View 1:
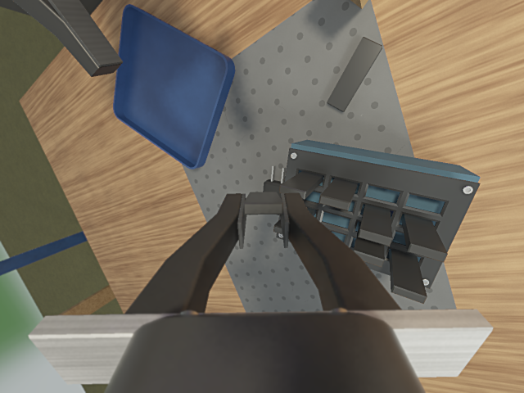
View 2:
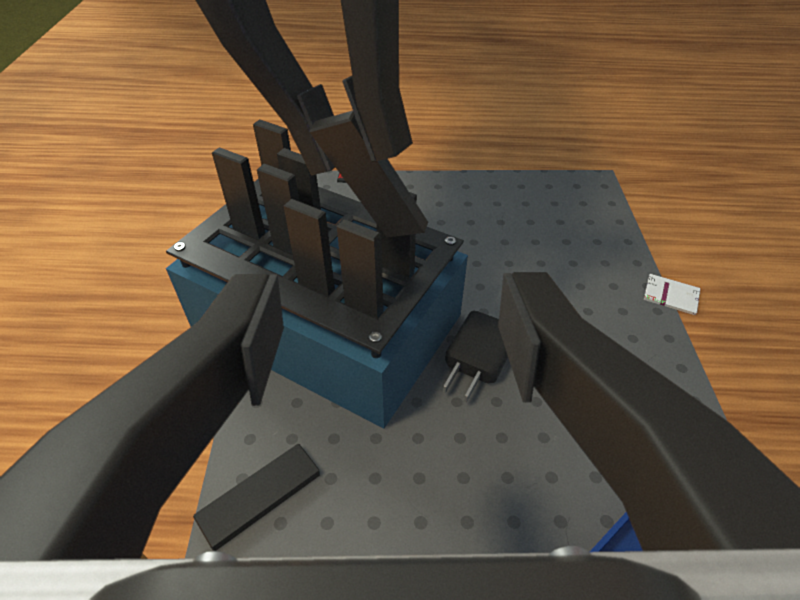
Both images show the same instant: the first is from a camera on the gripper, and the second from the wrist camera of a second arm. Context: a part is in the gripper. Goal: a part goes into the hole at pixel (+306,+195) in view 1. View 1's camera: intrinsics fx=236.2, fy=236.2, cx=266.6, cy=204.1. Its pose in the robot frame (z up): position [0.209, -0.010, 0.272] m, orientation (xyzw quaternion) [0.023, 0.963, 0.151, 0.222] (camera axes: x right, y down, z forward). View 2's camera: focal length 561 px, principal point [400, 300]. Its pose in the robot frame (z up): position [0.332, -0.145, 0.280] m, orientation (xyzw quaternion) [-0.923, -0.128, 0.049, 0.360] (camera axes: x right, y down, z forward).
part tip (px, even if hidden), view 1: [263, 196]
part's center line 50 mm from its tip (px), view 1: [263, 206]
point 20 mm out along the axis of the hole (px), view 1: [299, 202]
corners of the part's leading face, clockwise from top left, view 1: [251, 193], [275, 192], [275, 199], [251, 199]
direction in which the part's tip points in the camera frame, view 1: [-0.02, -0.14, 0.99]
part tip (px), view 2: [408, 231]
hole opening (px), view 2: [380, 282]
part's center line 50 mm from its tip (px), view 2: [345, 139]
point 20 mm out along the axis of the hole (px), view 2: [379, 253]
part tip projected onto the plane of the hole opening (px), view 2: [406, 307]
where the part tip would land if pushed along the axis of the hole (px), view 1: [286, 181]
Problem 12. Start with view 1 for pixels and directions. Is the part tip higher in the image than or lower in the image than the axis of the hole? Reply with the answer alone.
higher
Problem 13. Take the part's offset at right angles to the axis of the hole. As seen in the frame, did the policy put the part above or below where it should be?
Above
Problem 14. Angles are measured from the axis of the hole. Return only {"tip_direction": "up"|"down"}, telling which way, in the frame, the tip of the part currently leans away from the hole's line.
{"tip_direction": "down"}
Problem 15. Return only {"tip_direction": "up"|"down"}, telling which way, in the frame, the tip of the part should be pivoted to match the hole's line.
{"tip_direction": "up"}
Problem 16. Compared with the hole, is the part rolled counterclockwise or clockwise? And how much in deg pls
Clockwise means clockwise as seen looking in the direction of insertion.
counterclockwise, 10 deg
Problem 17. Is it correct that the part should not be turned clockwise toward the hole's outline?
No
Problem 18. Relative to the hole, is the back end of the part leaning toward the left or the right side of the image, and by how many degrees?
Toward the right side, 25 degrees
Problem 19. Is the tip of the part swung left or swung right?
It's swung left.
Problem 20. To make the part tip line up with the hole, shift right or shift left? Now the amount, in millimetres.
right, 18.9 mm
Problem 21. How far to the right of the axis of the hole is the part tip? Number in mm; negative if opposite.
-18.9
